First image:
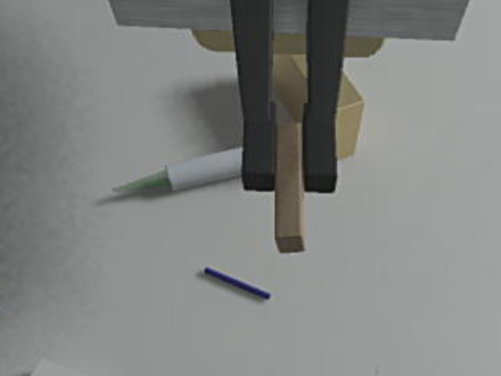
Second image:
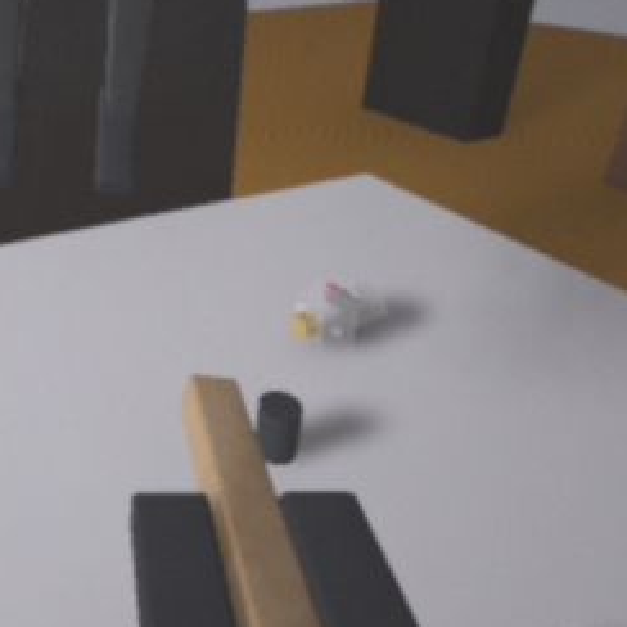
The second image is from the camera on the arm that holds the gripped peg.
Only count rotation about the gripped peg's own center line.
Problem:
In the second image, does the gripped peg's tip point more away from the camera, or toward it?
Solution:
Away
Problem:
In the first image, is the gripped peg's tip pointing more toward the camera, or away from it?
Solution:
Toward
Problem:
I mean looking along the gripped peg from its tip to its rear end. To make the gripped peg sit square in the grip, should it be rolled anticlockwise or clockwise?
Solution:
Clockwise
